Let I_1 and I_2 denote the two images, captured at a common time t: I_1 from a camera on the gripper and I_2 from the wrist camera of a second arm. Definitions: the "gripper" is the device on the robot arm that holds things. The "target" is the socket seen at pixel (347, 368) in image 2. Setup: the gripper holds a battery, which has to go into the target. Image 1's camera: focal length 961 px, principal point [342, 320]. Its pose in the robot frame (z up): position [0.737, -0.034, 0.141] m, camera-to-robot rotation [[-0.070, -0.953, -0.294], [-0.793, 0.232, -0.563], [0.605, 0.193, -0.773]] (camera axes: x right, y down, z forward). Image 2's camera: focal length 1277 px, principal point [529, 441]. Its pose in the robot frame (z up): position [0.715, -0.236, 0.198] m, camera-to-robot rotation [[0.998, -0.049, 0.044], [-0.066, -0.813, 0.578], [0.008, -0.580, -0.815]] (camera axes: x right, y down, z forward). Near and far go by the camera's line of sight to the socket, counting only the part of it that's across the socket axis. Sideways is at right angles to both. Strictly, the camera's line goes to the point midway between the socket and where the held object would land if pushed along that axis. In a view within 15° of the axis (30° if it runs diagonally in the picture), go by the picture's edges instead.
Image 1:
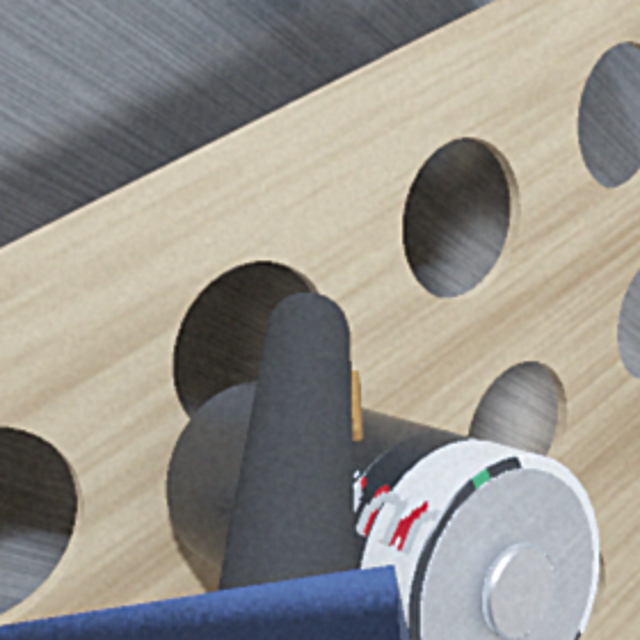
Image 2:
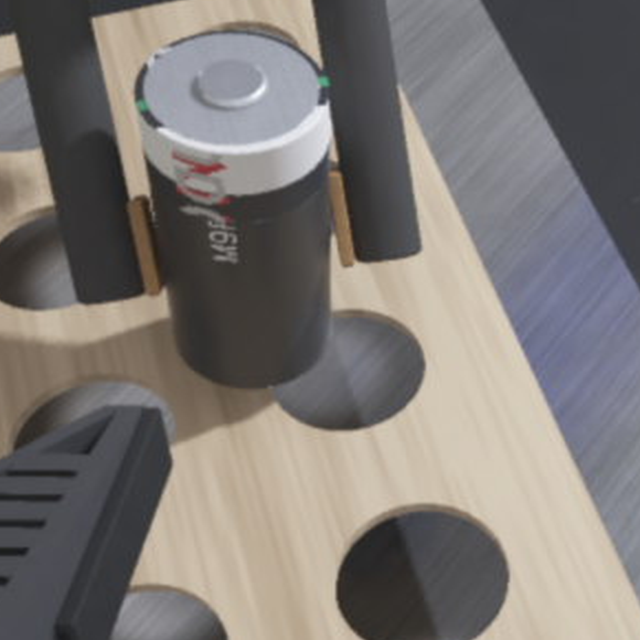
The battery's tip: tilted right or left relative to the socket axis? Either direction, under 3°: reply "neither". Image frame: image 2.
Left
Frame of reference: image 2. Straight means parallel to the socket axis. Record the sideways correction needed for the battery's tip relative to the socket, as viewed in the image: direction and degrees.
Right, 6.3°
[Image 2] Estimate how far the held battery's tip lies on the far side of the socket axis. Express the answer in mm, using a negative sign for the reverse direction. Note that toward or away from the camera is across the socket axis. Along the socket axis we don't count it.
+8.4
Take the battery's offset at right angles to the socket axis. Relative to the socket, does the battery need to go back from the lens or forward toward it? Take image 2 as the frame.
Forward toward the lens, 8.4 mm.
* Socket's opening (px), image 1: [256, 353]
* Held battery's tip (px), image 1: [250, 474]
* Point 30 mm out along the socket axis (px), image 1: [394, 410]
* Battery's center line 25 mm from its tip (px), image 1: [358, 521]
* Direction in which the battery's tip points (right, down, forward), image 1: [-0.58, -0.09, 0.81]
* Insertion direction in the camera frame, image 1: [-0.60, -0.19, 0.77]
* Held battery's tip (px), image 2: [253, 330]
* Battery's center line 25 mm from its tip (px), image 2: [244, 221]
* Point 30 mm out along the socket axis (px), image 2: [325, 241]
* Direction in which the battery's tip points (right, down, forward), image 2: [-0.12, 0.59, 0.80]
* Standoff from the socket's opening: 4.4 mm
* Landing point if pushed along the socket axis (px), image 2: [257, 346]
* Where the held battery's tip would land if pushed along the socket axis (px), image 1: [234, 464]
